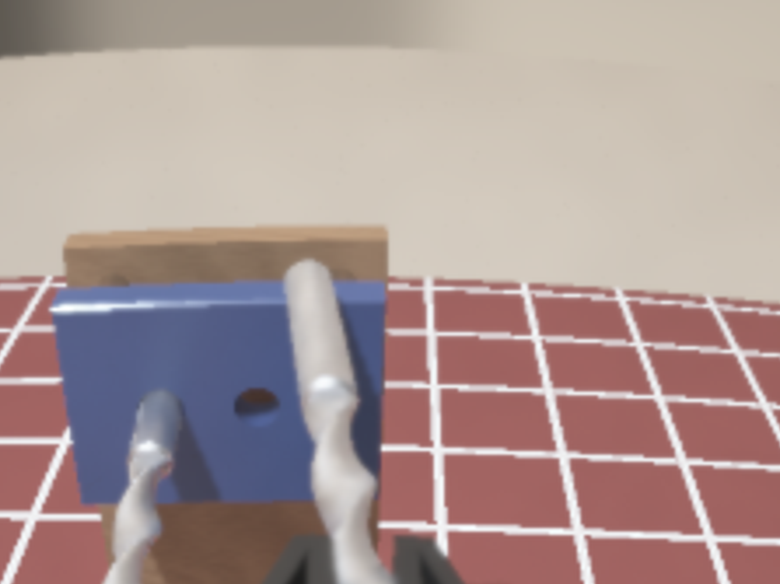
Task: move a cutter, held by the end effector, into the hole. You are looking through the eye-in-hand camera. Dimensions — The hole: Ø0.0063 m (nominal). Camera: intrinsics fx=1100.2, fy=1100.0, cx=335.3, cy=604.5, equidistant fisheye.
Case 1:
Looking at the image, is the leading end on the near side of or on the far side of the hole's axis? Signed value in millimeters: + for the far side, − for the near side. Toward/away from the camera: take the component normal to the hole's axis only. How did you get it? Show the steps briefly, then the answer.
Leading end at (307, 279), hole at (257, 407)
Gap along the axis ≈ 1.3 mm
Pushed straight in, it lands at (307, 275)
Its miss has a component of 133.1 px to the near side
Scale that way ≈ 6.71 px/mm
Offset = 133.1 / 6.71 = 19.8 mm
Answer: -19.8

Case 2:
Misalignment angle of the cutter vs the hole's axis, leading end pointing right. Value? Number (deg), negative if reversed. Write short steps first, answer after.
Leading end at (307, 279)
50 mm back along its center line: (352, 525)
If it were straight, that would be at (309, 521)
The difference has a component of 42.7 px right
At about 11.41 px/mm, that's 42.7 / 11.41 = 3.7 mm
Its rear end leans asin(3.7 / 50) = 4° that way, so its leading end points left
Answer: -4
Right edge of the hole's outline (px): (280, 407)
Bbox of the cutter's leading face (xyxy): [289, 263, 325, 296]
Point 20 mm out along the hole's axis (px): (251, 493)
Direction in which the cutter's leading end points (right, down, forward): [-0.10, -0.67, 0.73]
